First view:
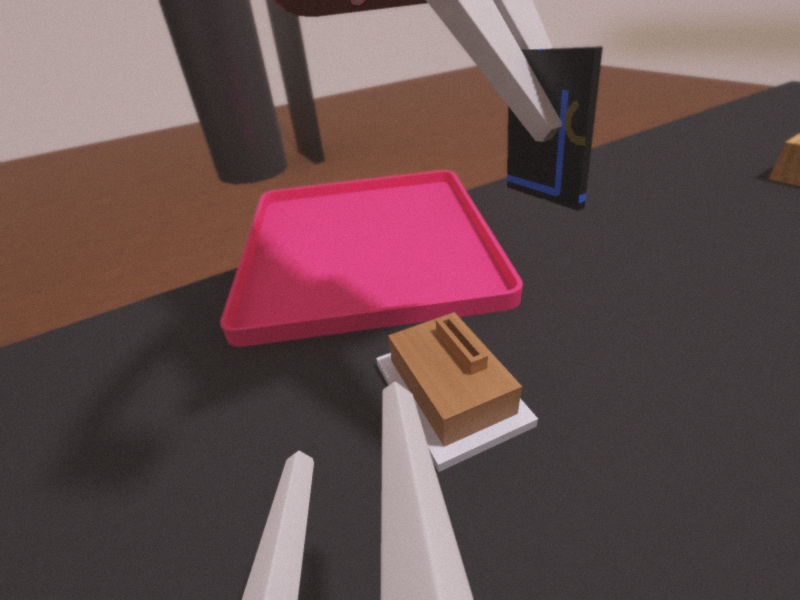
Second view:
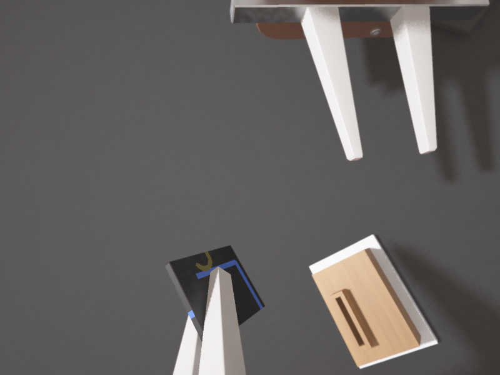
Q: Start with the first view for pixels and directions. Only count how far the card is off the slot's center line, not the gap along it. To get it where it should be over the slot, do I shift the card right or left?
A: left
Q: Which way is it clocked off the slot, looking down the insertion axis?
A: Counterclockwise
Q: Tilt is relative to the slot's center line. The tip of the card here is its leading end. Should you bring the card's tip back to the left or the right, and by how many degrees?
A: The left, 3°
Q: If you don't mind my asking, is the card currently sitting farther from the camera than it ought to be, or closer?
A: closer
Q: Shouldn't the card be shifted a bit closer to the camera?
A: No
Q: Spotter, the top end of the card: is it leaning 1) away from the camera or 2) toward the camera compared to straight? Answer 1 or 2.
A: 1
